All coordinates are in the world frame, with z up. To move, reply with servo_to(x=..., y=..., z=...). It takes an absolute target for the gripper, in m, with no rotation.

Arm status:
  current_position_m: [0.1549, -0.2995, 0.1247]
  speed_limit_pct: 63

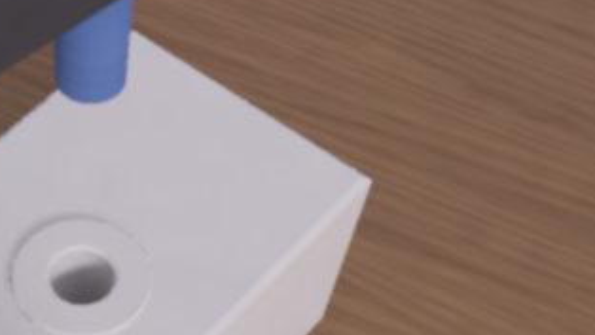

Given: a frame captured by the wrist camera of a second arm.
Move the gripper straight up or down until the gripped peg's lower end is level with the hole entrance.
servo_to(x=0.1549, y=-0.2995, z=0.0806)
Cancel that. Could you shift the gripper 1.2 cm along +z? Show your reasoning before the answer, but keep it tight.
Now at [0.1549, -0.2995, 0.1247]
Move by [0.0000, 0.0000, 0.0120]
x: 0.1549 + 0.0000 = 0.1549
y: -0.2995 + 0.0000 = -0.2995
z: 0.1247 + 0.0120 = 0.1367
=> servo_to(x=0.1549, y=-0.2995, z=0.1367)
